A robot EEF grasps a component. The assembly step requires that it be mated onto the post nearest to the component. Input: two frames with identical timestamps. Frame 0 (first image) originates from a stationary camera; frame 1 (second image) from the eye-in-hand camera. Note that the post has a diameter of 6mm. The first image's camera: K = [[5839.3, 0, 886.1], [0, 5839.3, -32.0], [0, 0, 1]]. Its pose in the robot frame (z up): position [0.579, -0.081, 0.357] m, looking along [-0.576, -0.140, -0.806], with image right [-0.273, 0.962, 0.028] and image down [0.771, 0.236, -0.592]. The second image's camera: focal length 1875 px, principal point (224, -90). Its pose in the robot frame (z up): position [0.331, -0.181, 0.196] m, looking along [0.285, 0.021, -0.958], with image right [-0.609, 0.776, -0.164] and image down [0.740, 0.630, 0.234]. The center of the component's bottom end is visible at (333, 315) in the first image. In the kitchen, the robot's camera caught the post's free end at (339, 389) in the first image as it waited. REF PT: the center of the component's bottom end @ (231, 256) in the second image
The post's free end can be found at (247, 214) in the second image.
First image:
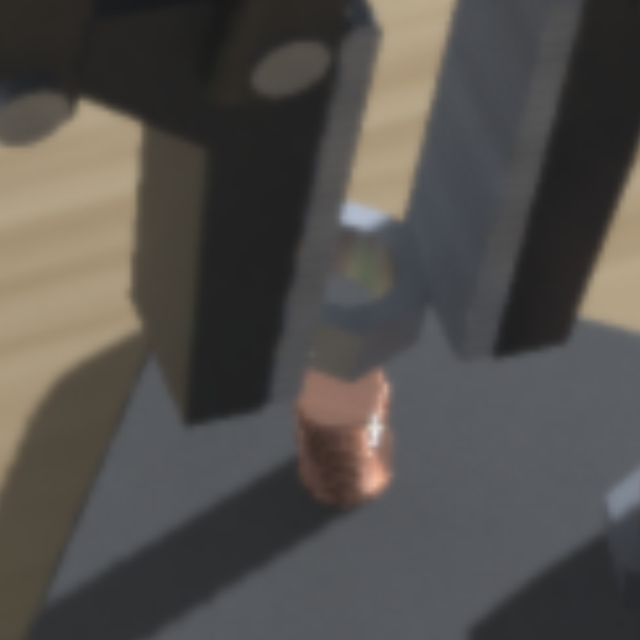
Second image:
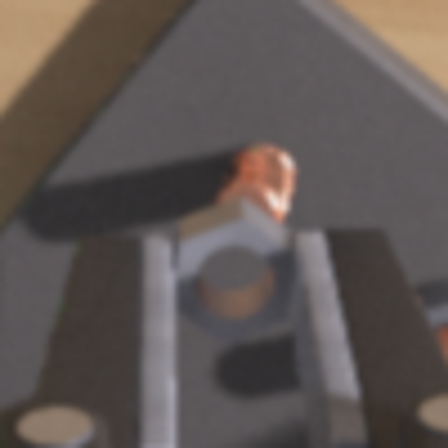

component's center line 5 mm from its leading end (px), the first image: (344, 265)
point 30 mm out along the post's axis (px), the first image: (315, 117)
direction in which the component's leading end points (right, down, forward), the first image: [-0.21, 0.65, 0.73]
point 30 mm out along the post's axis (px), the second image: (184, 375)
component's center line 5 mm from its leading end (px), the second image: (234, 281)
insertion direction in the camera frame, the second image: [0.16, -0.23, 0.96]
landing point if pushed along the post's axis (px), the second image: (247, 215)
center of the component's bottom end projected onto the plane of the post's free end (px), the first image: (340, 390)
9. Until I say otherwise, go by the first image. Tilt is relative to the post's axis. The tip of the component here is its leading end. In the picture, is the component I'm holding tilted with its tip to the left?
Yes
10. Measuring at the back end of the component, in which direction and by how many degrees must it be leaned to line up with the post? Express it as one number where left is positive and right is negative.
+11°
